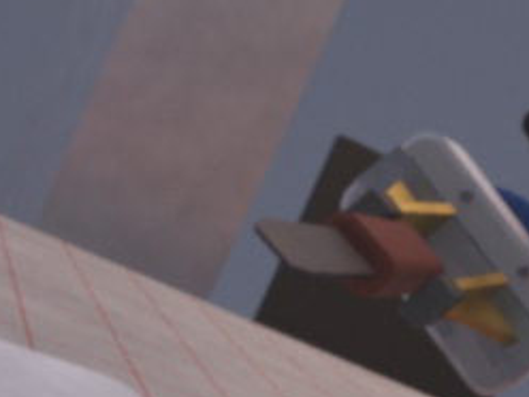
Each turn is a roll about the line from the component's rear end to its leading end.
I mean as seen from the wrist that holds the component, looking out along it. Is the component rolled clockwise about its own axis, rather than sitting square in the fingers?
Yes
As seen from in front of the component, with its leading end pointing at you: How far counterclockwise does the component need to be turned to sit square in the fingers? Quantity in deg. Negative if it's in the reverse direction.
-5
